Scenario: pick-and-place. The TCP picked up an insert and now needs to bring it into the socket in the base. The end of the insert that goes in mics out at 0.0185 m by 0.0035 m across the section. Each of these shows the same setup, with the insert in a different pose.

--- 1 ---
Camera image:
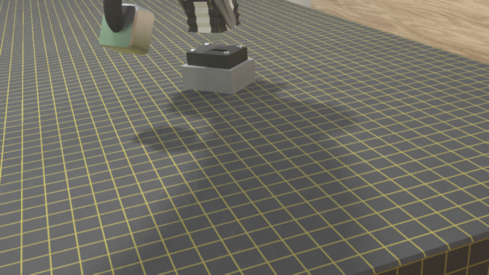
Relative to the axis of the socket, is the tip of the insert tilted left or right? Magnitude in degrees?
right, 2°

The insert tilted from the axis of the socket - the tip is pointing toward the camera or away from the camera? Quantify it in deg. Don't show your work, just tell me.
0°

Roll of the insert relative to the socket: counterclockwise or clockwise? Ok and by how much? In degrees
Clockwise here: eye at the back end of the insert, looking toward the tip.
0°

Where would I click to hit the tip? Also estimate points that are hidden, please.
x=216, y=39

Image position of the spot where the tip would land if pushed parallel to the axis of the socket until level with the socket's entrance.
x=217, y=51

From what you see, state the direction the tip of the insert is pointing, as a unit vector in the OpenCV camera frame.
[0.11, 0.91, 0.40]

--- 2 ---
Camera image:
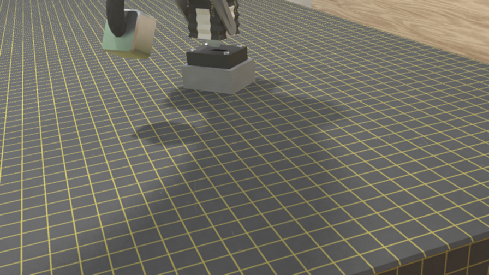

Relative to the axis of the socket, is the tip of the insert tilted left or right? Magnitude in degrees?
left, 2°

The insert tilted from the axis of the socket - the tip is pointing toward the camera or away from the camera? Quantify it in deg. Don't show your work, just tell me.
0°

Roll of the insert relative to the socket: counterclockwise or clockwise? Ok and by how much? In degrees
0°

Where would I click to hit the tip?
x=215, y=46

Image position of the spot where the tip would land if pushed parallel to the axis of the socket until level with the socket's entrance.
x=215, y=50

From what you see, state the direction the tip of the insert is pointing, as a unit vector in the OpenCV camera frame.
[0.03, 0.92, 0.39]

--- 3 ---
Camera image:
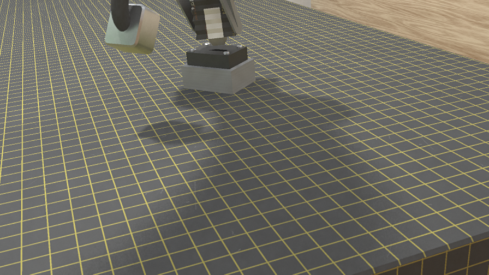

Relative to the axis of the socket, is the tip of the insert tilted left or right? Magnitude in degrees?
right, 3°

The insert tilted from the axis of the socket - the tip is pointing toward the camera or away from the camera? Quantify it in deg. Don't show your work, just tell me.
away, 1°

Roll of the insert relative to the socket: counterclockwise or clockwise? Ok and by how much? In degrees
counterclockwise, 28°

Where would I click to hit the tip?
x=218, y=45

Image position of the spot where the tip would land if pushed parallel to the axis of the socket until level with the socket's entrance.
x=219, y=49

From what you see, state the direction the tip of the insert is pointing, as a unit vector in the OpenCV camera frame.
[0.12, 0.90, 0.41]

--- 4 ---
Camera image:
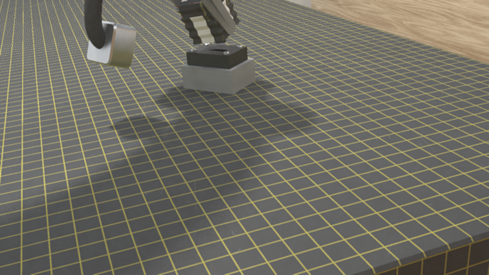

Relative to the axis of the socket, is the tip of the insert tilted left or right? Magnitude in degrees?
right, 19°

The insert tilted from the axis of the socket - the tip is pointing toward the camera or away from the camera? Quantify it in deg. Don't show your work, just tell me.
away, 11°

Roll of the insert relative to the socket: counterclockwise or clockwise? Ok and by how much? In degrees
counterclockwise, 1°

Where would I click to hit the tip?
x=221, y=42

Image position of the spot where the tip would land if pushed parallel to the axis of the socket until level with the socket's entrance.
x=222, y=49

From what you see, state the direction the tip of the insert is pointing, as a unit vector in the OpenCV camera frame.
[0.37, 0.75, 0.55]

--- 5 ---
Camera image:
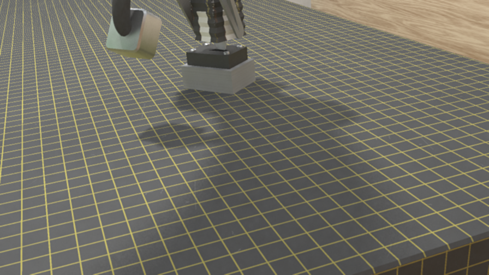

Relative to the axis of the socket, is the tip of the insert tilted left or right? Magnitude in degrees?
right, 3°

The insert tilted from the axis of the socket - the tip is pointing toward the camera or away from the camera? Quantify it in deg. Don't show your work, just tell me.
toward, 2°

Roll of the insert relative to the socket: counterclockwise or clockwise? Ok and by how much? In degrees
clockwise, 20°

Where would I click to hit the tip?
x=222, y=49

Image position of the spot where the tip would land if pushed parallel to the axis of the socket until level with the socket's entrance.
x=222, y=51

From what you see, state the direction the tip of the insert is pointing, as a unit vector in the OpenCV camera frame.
[0.13, 0.92, 0.36]

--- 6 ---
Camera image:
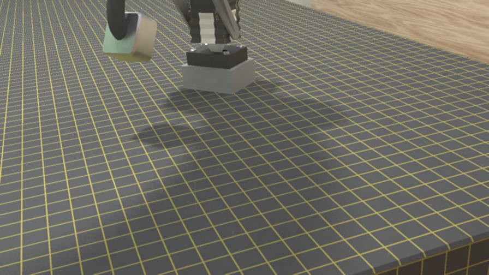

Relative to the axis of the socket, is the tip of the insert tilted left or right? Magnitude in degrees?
left, 2°

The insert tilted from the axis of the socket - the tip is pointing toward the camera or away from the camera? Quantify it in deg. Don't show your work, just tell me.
toward, 2°

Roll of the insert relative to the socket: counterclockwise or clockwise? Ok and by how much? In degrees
counterclockwise, 7°

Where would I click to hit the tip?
x=216, y=51

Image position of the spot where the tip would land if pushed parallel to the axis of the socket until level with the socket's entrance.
x=216, y=51

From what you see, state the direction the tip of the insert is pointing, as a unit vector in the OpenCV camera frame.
[0.05, 0.93, 0.36]

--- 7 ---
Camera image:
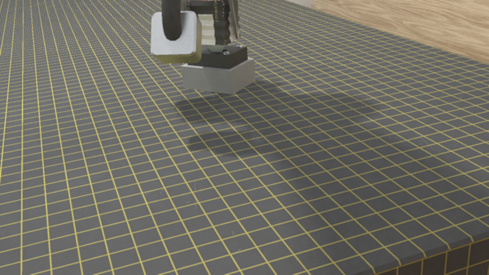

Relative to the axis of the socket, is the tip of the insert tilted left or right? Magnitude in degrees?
0°

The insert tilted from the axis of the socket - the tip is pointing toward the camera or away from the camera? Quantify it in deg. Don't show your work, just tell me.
away, 1°

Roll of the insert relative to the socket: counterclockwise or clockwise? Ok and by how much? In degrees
counterclockwise, 8°

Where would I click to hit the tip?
x=216, y=51

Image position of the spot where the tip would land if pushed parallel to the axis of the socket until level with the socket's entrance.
x=216, y=51

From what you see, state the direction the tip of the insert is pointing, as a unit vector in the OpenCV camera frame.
[0.06, 0.91, 0.41]

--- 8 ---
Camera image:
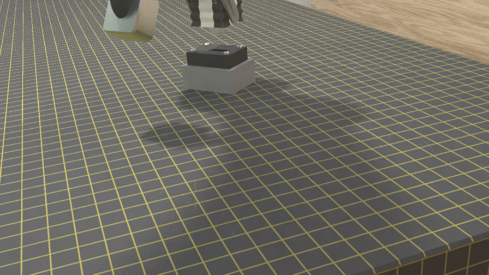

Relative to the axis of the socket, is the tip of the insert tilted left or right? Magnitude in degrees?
0°

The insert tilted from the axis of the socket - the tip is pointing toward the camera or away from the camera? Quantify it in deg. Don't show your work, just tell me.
0°

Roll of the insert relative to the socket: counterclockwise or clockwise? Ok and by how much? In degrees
0°

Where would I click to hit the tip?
x=218, y=34

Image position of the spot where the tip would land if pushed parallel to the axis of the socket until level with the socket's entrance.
x=219, y=50

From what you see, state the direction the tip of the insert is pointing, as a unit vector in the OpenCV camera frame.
[0.07, 0.91, 0.40]
